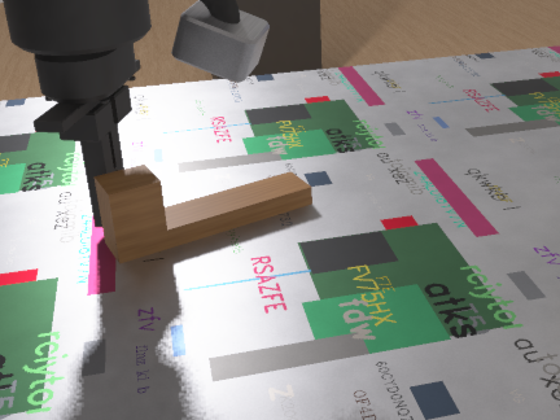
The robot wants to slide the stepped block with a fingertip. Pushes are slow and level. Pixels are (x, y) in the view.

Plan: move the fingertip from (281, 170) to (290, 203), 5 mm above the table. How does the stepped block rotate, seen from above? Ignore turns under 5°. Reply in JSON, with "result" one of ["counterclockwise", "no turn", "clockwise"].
{"result": "clockwise"}
